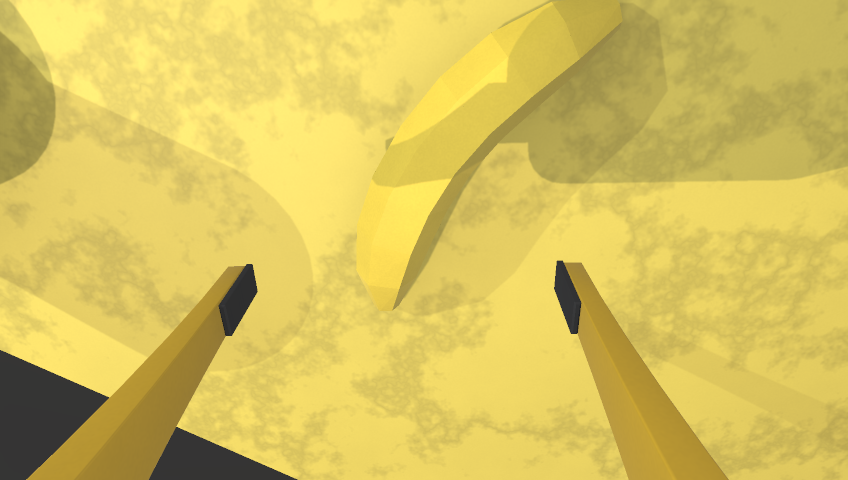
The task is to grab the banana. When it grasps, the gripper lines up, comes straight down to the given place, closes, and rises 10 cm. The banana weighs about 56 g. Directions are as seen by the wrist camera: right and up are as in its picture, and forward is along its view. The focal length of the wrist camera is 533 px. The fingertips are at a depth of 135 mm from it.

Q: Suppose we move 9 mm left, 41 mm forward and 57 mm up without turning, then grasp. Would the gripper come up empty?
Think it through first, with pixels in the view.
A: Open fingertips: (266, 97) and (495, 91)
Their height above the table: 11 mm
Way in: a finger hits the banana at (500, 112).
Answer: Yes

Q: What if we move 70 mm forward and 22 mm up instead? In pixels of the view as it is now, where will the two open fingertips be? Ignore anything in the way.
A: (312, 206) and (510, 203)

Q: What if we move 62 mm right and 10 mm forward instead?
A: (494, 274) and (776, 271)
